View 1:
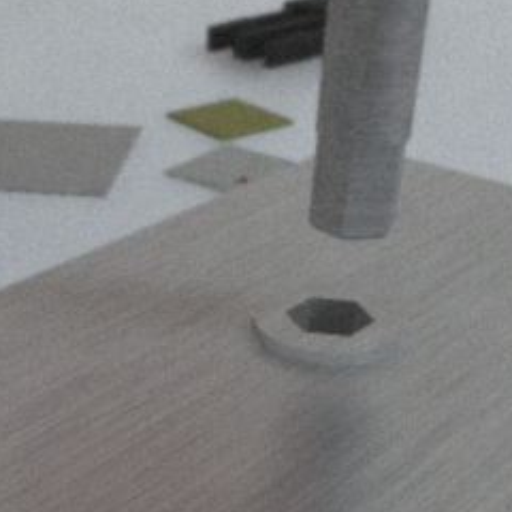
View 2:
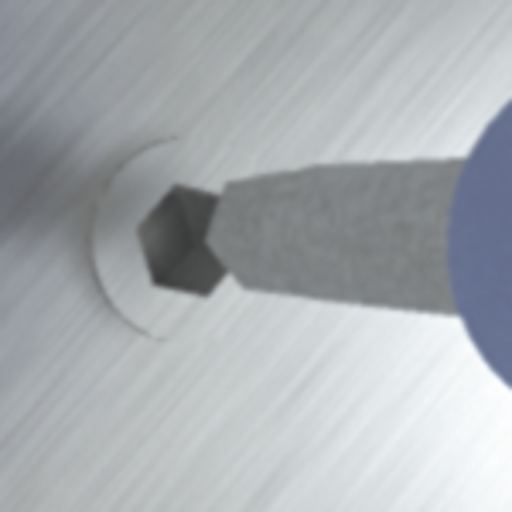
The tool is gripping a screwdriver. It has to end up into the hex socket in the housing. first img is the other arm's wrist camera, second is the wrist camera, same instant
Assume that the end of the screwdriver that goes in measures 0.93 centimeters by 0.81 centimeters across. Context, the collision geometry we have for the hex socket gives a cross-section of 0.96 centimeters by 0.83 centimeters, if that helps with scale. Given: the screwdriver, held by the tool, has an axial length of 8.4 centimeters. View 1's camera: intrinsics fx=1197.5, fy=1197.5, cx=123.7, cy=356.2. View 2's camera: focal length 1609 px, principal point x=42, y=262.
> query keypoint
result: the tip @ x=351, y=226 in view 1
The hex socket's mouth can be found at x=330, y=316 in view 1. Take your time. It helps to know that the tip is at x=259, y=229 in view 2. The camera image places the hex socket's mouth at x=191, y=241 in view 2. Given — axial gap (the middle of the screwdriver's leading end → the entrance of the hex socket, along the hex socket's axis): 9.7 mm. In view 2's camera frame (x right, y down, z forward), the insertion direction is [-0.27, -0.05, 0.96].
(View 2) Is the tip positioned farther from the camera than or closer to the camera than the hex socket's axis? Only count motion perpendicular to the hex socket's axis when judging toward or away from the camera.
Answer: farther

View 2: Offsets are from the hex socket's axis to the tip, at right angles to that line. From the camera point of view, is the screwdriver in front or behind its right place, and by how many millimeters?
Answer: Behind, 1.5 mm

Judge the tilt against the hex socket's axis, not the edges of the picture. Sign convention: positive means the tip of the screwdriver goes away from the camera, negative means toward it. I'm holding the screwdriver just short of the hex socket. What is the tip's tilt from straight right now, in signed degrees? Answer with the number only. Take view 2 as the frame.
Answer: -2

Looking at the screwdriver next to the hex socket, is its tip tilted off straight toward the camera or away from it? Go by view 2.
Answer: Its tip is tilted off toward the camera.

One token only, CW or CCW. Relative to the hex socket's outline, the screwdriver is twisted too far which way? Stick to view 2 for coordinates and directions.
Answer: CCW
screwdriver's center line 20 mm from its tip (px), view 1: x=375, y=29
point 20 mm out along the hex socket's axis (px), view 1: x=345, y=133
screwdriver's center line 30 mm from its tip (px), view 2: x=491, y=238
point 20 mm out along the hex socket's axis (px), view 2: x=298, y=252
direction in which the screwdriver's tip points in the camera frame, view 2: [-0.30, -0.04, 0.95]
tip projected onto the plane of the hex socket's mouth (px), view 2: x=210, y=226
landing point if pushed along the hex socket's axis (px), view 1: x=343, y=311
